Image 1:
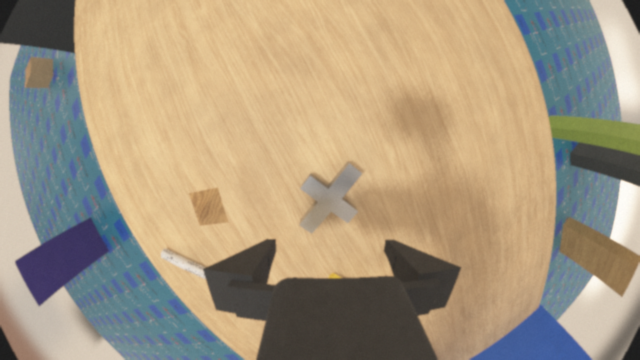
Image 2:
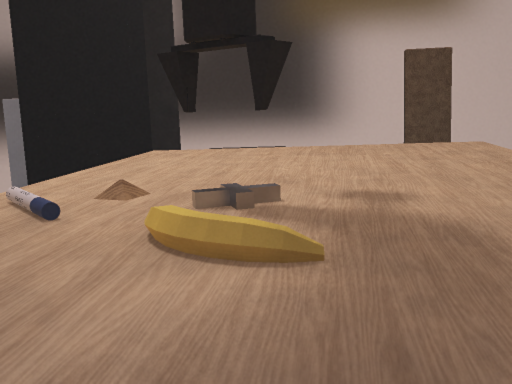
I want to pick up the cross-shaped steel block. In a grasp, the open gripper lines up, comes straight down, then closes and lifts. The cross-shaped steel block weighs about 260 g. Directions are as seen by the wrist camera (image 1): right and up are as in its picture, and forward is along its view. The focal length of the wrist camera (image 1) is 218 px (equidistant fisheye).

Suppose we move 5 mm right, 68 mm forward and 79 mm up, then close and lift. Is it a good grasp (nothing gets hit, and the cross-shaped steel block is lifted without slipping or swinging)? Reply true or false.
false

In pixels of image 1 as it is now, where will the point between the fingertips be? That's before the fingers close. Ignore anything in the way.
(332, 148)
